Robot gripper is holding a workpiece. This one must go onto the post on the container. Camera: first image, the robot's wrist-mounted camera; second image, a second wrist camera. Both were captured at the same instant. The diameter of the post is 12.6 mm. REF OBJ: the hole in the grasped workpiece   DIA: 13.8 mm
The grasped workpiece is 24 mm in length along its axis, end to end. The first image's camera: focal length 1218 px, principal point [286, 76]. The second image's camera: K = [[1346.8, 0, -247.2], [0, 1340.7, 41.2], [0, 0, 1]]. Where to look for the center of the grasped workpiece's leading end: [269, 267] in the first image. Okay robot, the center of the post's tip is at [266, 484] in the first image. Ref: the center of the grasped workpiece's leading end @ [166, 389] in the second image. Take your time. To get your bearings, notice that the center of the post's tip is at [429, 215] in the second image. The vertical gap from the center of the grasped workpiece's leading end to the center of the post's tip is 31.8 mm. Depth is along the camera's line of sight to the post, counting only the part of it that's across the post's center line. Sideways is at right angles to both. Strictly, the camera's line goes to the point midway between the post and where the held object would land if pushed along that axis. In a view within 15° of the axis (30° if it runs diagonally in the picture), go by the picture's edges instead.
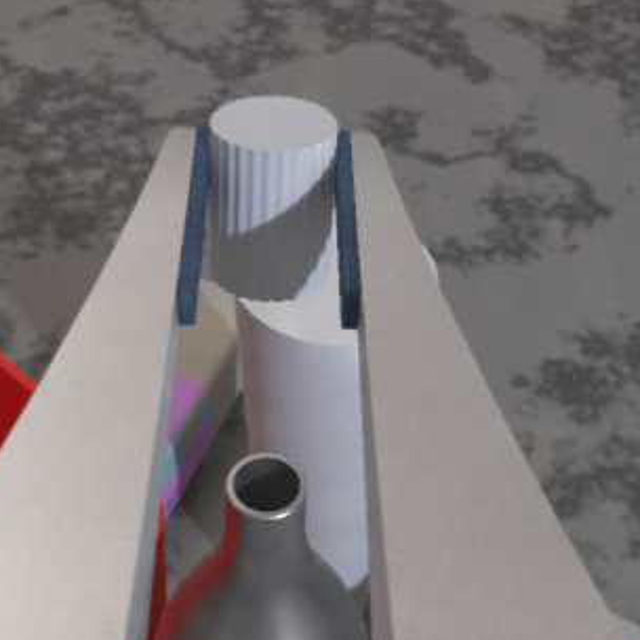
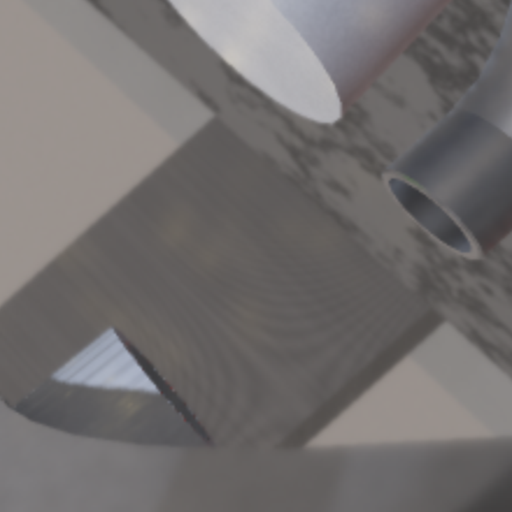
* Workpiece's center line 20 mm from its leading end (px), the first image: [272, 146]
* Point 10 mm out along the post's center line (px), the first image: [267, 438]
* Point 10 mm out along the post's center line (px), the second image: [357, 279]
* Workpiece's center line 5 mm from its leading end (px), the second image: [132, 416]
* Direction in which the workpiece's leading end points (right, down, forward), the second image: [0.74, -0.66, -0.14]
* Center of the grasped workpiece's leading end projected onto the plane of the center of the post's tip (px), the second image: [375, 203]
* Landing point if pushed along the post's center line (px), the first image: [265, 420]
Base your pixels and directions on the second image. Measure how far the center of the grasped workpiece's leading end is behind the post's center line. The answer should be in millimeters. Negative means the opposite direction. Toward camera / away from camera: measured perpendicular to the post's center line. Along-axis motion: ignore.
12.0
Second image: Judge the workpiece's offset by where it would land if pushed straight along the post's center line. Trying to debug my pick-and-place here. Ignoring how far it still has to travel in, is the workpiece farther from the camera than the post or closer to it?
Farther
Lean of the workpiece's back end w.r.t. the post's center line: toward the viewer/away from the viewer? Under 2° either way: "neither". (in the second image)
Away
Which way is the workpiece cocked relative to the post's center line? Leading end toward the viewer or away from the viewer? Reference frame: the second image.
Toward
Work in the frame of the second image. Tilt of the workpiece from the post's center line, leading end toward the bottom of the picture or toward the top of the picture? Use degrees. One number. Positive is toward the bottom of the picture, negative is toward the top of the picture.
3.1
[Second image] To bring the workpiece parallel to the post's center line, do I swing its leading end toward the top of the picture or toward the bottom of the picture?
Up
